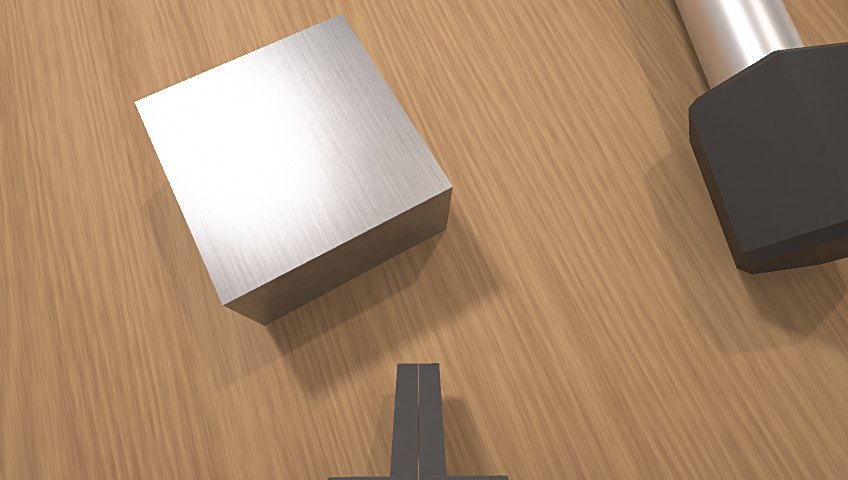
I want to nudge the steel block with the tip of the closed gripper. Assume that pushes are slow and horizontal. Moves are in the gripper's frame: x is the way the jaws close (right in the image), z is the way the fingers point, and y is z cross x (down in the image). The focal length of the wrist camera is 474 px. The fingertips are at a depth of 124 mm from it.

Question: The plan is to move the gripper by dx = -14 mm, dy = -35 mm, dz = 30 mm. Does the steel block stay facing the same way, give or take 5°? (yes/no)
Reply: no
